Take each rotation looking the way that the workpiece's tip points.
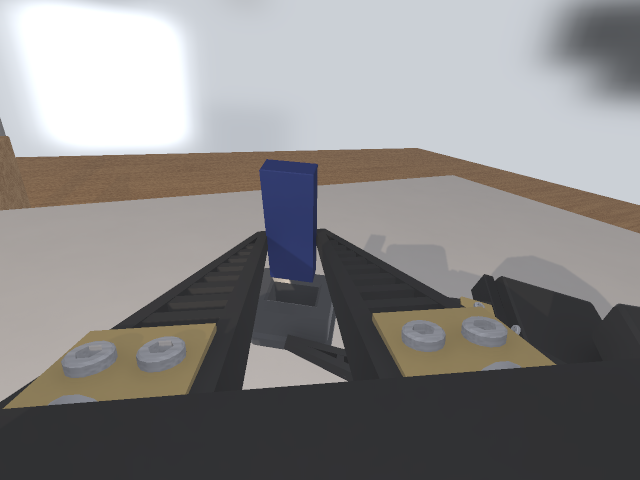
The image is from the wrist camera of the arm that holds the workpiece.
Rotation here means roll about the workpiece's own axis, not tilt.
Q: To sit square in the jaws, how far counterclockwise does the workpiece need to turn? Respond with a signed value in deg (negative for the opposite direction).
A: +15
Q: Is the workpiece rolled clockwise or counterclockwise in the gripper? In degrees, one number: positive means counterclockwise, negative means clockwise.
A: -15
